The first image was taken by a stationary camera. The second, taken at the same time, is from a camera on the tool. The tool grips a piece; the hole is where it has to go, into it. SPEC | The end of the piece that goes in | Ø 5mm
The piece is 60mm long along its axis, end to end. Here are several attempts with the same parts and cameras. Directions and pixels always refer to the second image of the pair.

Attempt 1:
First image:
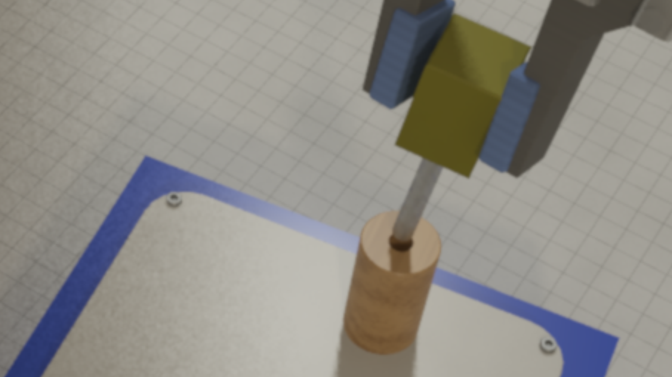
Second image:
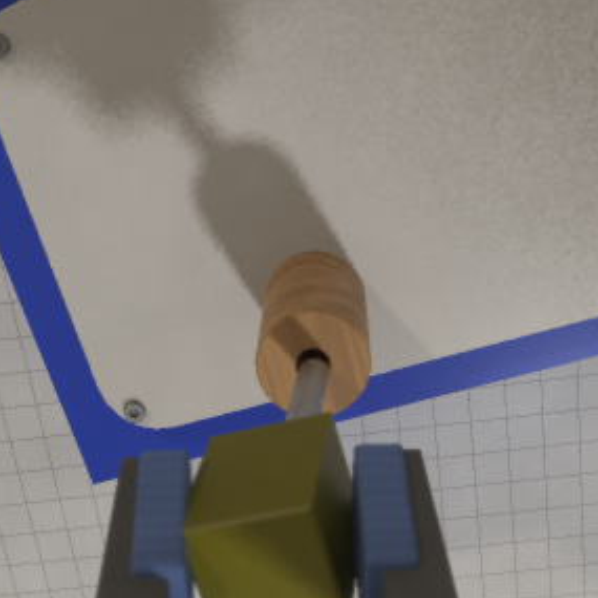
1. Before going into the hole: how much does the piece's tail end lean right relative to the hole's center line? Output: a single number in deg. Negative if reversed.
-5
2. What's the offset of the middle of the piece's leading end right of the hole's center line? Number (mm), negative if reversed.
0

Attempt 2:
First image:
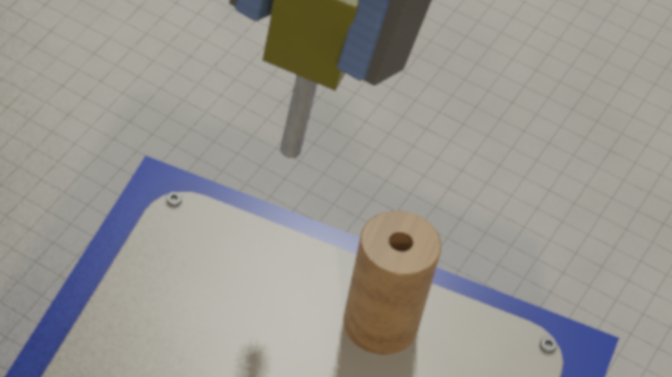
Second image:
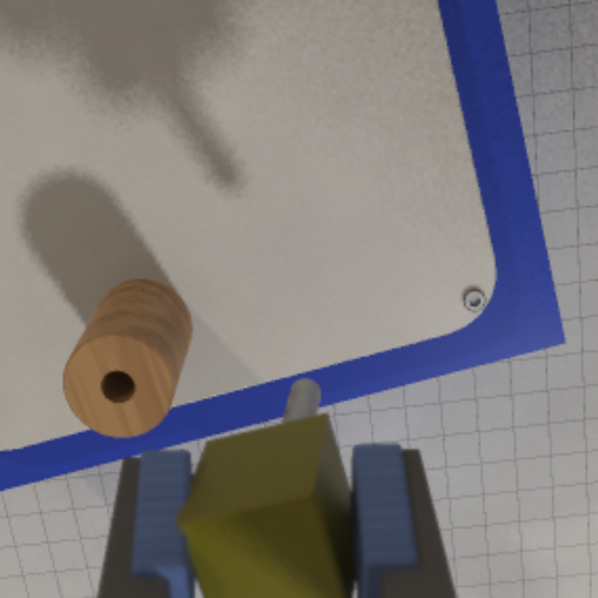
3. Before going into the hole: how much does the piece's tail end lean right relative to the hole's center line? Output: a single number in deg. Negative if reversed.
-4
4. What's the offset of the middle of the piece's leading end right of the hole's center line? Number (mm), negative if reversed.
30

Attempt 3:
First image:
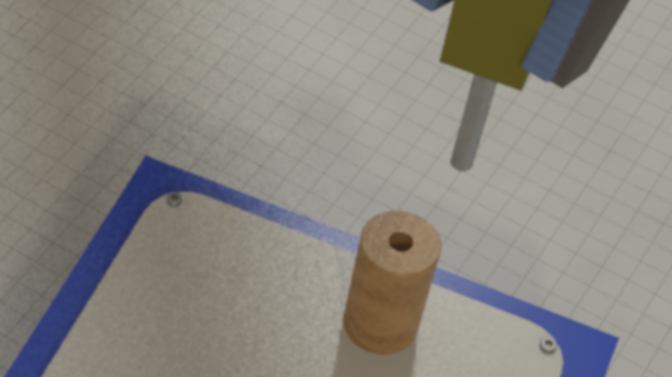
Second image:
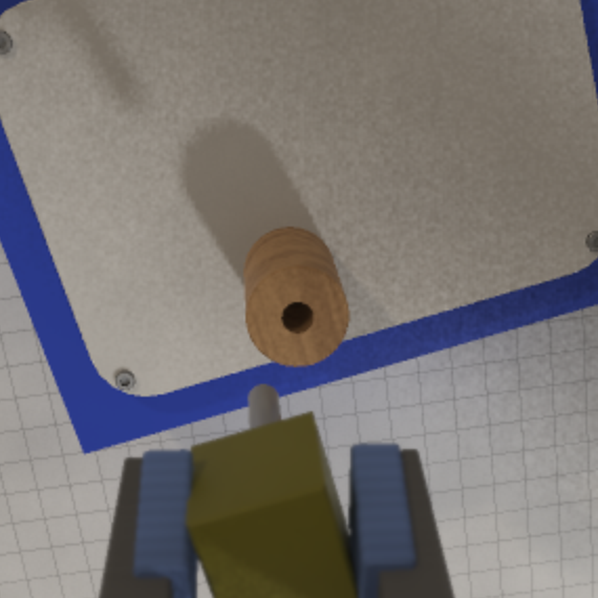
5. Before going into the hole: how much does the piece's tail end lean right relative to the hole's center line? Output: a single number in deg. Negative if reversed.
0
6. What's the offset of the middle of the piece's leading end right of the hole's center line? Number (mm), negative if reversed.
-8
